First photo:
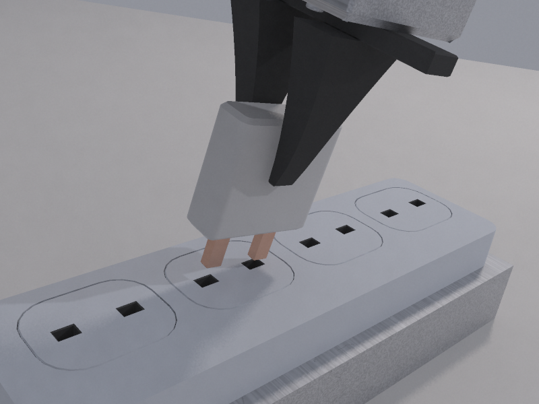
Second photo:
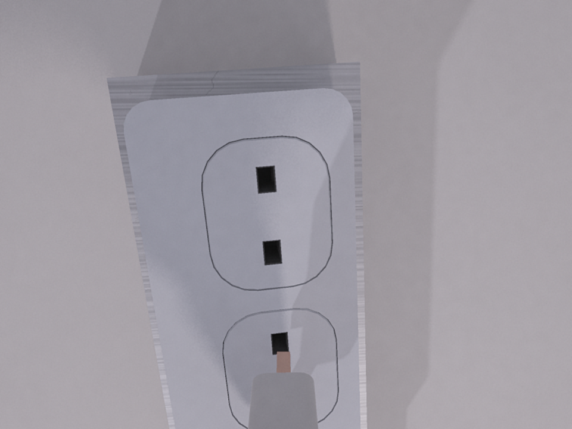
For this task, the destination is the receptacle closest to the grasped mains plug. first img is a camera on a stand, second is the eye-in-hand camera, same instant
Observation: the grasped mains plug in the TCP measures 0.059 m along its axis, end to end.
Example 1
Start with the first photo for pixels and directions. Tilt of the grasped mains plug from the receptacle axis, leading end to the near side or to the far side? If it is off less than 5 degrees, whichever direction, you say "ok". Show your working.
If it were straight, the grasped mains plug would be seen about 58° from end-on
It's seen about 60° from end-on
Its back end leans 60 - 58 = 2° to the far side, so its leading end points to the near side
So: ok

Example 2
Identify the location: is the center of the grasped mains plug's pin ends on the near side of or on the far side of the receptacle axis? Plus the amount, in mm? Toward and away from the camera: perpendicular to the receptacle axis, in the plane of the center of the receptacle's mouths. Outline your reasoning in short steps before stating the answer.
The first photo: leading end at (234, 261), receptacle at (230, 271)
The second photo: leading end at (284, 385), receptacle at (282, 373)
Let g be the gap along the axis, d the offset away from the first photo's camera, and s the offset to the right in the first photo
s ≈ 0.9 mm
In the first photo it looks 4.1 mm out along the axis: 0.84 g + 0.55 d = 4.1
In the second photo it looks 0.1 mm across the axis (right is positive): 0.7 d - 0.72 s = 0.1
Solving: g = 4.2 mm, d = 1.1 mm
So: 1.1 mm to the far side

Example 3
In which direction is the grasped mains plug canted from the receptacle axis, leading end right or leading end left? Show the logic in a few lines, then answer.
Leading end at (234, 261)
50 mm back along its center line: (277, 137)
If it were straight, that would be at (249, 133)
The difference has a component of 27.6 px right
At about 3.02 px/mm, that's 27.6 / 3.02 = 9.1 mm
Its back end leans asin(9.1 / 50) = 10° that way, so its leading end points left
So: left
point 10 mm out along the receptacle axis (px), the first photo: (233, 248)
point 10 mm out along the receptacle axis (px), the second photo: (285, 394)
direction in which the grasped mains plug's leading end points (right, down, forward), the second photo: [-0.01, -0.41, 0.91]
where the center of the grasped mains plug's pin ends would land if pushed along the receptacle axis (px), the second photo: (283, 376)
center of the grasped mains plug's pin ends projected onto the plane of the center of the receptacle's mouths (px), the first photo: (233, 270)
